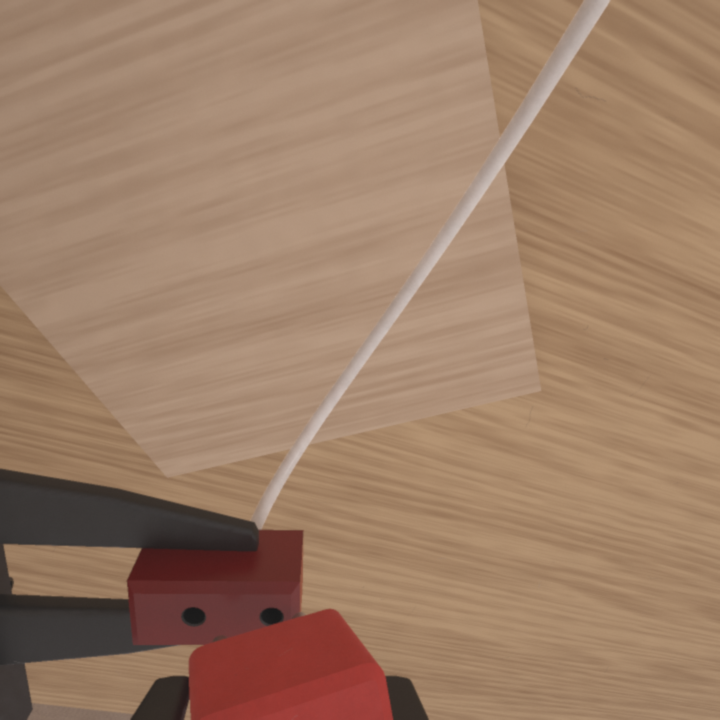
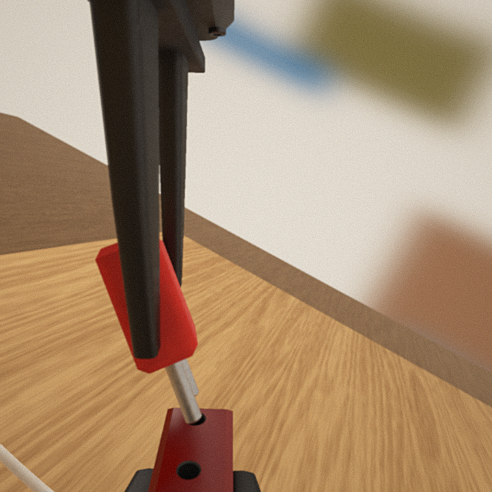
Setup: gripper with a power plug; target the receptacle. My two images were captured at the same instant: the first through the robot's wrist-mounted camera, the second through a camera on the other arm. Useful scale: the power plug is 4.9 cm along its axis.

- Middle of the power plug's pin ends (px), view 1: (260, 632)
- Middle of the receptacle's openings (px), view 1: (232, 617)
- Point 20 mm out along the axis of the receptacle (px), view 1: (218, 685)
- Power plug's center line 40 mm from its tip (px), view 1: (290, 714)
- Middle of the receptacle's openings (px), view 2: (192, 442)
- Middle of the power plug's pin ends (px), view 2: (193, 407)
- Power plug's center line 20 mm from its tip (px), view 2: (168, 340)
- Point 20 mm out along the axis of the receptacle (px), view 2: (194, 375)
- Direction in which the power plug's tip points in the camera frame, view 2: [0.35, 0.94, 0.03]
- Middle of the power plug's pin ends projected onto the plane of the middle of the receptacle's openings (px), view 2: (193, 423)
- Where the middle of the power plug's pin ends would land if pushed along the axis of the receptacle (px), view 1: (263, 615)

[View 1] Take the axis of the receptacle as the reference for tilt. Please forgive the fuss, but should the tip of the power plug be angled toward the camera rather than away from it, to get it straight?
Yes

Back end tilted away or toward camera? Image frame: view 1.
toward

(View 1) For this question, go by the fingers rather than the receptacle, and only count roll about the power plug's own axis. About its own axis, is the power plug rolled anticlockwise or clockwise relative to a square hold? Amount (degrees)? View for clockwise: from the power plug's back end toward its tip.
Anticlockwise, 12°

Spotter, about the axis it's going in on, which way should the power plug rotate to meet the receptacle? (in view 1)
Clockwise

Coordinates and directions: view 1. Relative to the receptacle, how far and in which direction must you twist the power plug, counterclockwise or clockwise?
Twist it 9° clockwise.

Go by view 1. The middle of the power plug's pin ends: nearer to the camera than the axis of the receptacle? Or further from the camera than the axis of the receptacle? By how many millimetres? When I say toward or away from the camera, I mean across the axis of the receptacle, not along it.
Nearer, 1.6 mm

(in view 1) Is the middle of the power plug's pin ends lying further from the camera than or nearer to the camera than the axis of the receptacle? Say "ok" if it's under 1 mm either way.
Nearer

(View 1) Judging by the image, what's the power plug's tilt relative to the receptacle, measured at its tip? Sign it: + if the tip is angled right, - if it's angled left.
-9°

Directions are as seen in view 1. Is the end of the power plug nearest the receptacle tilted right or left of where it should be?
left

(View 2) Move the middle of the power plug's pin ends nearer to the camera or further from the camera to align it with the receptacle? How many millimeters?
Nearer, 7.4 mm

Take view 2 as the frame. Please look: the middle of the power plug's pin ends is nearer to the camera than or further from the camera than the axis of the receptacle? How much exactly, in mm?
Further, 7.4 mm
